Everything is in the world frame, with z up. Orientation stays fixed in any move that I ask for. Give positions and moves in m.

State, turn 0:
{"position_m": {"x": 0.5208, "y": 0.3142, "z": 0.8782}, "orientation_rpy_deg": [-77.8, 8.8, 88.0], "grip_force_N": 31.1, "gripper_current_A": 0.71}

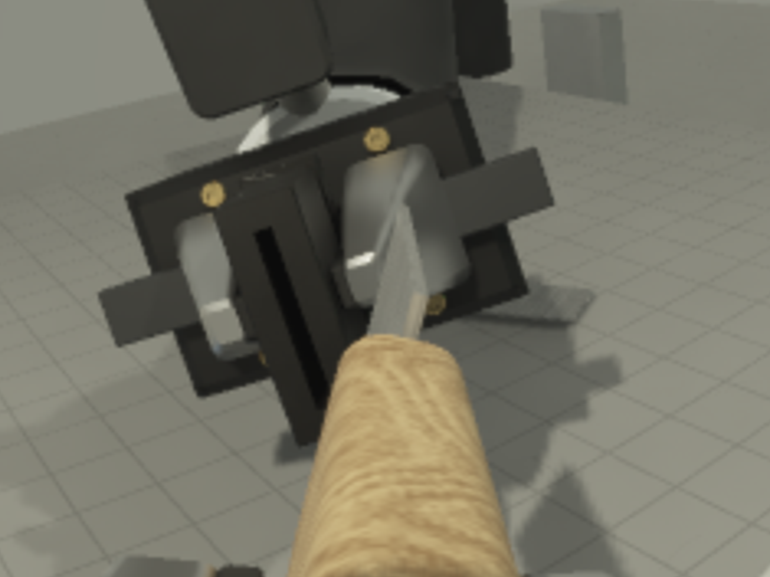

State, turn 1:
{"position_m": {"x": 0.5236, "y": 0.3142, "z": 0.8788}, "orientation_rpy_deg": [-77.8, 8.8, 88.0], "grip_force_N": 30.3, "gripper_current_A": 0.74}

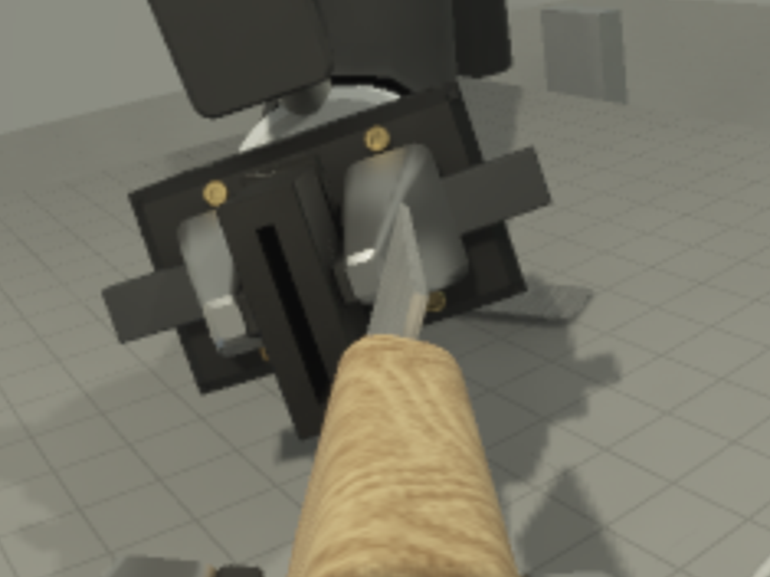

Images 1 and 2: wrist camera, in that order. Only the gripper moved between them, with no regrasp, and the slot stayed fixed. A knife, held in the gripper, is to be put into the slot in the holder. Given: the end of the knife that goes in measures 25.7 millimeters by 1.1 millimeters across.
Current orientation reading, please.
[-77.8, 8.8, 88.0]
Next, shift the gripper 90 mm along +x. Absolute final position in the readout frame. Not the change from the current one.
{"x": 0.6136, "y": 0.3142, "z": 0.8788}
